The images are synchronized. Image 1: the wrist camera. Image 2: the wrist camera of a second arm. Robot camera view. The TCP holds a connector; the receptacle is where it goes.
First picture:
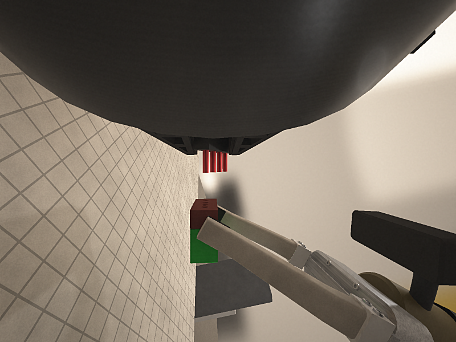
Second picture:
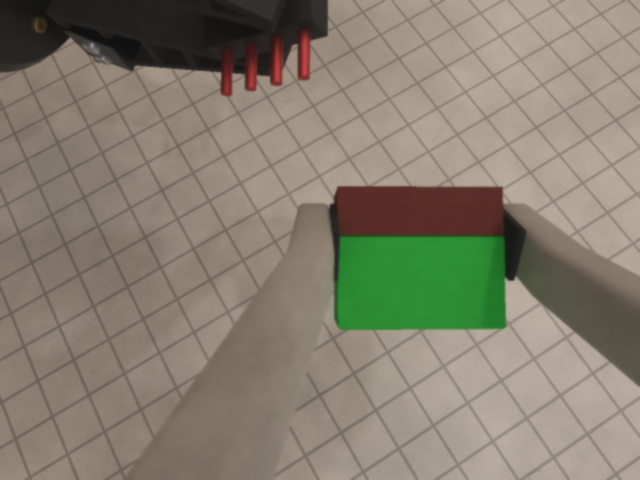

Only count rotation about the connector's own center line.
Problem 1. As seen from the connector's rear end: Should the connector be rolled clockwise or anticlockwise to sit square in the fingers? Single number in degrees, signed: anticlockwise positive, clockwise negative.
+27.8
